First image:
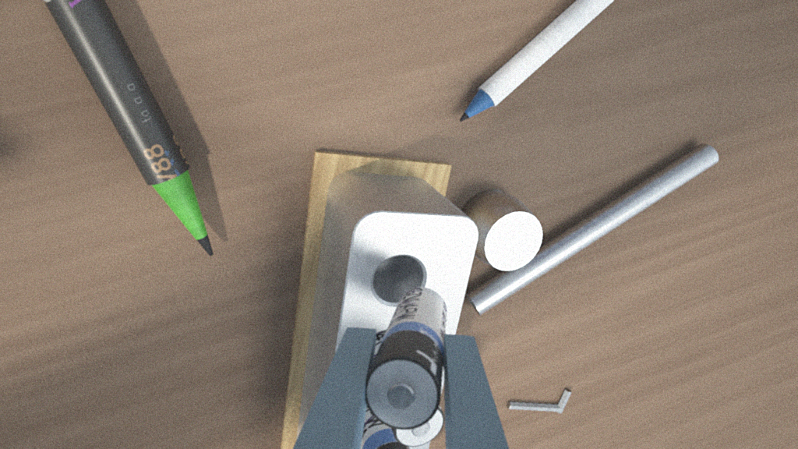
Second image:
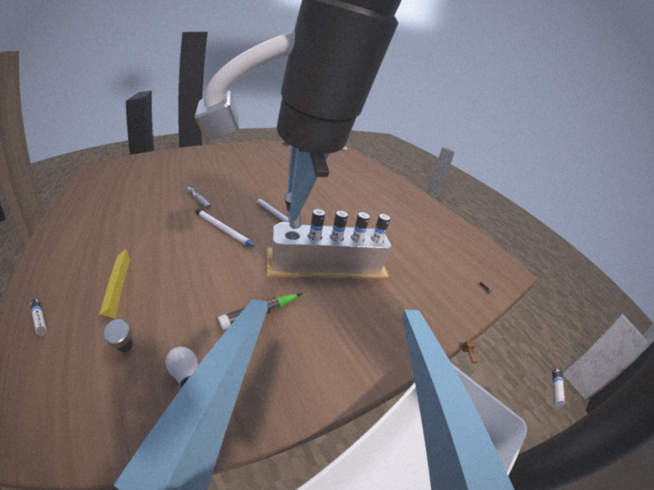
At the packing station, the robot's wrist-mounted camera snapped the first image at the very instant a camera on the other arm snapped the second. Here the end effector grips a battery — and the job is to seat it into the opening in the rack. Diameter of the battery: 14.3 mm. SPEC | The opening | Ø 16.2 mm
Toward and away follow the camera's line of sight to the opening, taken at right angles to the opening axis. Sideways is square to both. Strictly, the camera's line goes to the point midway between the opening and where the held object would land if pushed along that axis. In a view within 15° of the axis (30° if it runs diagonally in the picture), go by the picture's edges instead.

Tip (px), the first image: (422, 311)
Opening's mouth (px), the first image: (399, 280)
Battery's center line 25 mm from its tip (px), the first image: (414, 343)
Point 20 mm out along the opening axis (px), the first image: (421, 315)
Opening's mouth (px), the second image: (292, 235)
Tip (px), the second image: (295, 223)
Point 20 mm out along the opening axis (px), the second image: (294, 220)
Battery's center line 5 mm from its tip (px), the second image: (295, 221)
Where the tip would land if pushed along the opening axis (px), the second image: (294, 234)
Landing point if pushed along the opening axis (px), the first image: (406, 287)
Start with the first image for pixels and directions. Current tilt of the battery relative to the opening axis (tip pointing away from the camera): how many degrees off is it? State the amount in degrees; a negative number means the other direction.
26
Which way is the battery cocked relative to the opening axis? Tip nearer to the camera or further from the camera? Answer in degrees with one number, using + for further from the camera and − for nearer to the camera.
26
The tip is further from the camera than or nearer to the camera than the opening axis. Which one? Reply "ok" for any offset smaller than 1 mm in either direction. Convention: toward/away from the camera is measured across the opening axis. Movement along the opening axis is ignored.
Further
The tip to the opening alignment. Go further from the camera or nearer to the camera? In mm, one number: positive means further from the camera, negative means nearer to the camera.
-3.3
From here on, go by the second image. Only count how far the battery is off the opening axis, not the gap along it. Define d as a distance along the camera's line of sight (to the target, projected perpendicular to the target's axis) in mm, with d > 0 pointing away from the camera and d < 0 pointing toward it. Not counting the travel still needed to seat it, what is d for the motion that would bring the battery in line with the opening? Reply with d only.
-2.9
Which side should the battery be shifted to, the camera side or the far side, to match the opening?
The camera side, 2.9 mm.
